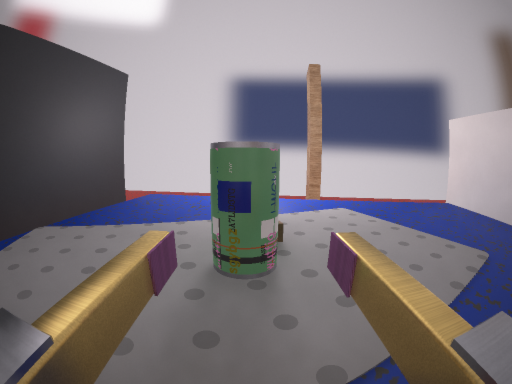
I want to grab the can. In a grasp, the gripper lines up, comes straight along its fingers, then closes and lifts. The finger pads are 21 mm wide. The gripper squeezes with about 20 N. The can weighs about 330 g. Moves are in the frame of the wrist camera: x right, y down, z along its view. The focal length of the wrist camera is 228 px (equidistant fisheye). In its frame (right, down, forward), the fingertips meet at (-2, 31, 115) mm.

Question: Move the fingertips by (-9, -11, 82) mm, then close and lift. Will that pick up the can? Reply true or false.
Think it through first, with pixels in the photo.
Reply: Open fingertips: (197, 213) and (290, 214)
Their height above the table: 60 mm
Way in: clear.
The fingers overlap it by 7 mm from their tips.
They meet a corner or a slope.
That's too steep for friction to hold.
Answer: false

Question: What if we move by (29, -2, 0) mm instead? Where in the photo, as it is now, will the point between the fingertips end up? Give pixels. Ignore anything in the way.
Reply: (307, 247)

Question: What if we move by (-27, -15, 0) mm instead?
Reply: (200, 221)

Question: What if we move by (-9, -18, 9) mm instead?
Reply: (236, 215)

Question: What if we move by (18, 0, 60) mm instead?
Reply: (276, 231)
